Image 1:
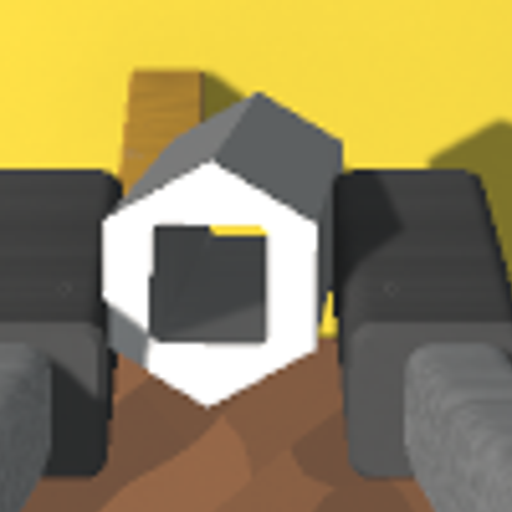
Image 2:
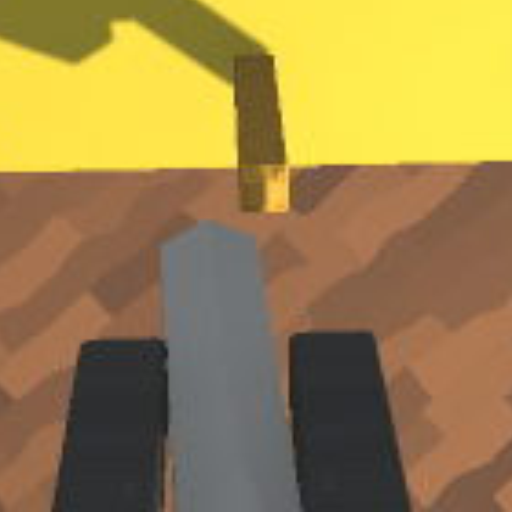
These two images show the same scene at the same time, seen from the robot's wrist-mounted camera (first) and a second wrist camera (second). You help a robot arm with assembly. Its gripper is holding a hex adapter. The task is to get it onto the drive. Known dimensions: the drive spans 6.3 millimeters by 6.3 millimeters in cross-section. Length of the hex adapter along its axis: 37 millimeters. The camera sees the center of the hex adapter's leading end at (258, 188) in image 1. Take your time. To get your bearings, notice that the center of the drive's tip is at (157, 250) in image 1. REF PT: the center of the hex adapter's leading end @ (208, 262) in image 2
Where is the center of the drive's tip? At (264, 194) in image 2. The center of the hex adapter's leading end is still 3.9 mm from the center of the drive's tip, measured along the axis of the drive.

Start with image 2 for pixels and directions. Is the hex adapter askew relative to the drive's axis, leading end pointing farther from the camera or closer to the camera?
closer
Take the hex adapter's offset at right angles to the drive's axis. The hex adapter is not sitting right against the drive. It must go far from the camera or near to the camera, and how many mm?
Near to the camera, by 6.1 mm.
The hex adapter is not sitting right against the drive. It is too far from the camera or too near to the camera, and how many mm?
Too far from the camera, by 6.1 mm.
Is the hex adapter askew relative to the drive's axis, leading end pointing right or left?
left
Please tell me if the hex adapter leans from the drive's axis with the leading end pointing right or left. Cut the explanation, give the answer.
left
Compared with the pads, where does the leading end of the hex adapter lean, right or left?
left
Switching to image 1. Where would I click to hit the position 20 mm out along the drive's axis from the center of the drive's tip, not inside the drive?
(149, 364)
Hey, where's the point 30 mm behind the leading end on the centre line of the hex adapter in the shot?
(220, 262)
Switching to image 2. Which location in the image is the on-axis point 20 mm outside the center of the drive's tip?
(273, 298)
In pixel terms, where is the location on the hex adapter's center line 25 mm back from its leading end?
(230, 458)
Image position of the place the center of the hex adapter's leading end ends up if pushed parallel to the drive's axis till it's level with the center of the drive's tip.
(208, 242)
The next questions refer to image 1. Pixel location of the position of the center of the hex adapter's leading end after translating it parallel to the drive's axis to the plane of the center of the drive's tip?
(257, 169)
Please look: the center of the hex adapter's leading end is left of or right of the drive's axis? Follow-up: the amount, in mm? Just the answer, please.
right, 7.1 mm
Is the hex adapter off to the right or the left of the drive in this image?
The right
